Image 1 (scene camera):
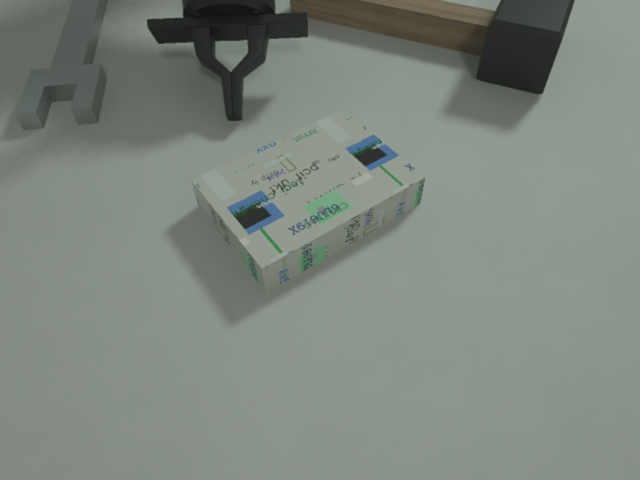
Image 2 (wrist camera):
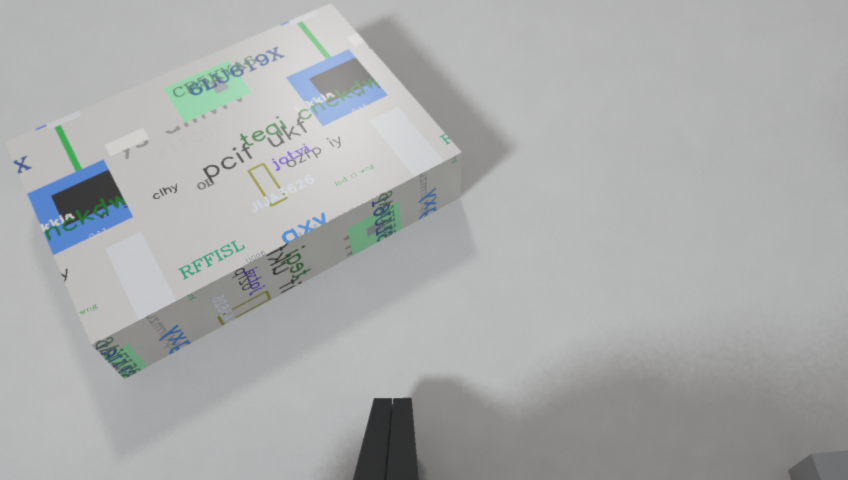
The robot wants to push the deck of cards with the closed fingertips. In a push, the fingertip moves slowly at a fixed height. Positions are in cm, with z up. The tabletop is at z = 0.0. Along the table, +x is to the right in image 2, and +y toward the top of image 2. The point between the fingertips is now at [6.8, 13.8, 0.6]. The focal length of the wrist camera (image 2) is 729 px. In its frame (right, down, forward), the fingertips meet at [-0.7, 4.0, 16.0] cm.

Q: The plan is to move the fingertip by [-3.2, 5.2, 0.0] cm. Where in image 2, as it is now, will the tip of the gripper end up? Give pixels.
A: [276, 225]

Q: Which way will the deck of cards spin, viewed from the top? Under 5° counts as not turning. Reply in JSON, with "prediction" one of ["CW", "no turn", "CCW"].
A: {"prediction": "no turn"}

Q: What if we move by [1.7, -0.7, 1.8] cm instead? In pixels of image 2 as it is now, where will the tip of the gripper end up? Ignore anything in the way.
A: [474, 426]
